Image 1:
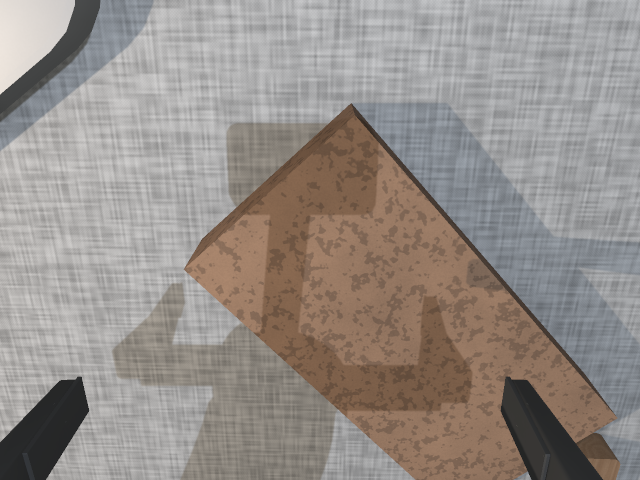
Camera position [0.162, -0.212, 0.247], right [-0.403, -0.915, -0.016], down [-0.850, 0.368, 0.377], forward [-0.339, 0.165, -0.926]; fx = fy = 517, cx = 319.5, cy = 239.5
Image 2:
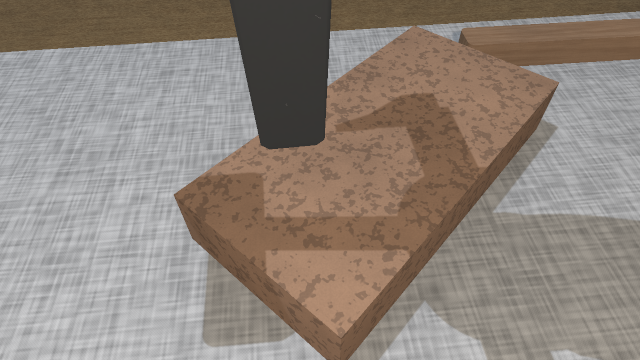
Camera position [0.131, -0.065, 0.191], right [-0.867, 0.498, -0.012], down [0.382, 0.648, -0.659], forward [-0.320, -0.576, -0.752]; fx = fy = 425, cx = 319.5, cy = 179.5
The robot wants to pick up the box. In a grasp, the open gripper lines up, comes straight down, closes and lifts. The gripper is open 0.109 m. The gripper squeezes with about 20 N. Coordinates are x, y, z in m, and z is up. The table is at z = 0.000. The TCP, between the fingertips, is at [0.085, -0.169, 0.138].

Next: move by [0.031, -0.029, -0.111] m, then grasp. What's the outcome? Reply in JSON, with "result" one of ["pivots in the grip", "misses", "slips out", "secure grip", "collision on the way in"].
{"result": "slips out"}

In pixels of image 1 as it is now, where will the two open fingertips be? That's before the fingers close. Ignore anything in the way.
[214, 150] and [467, 148]
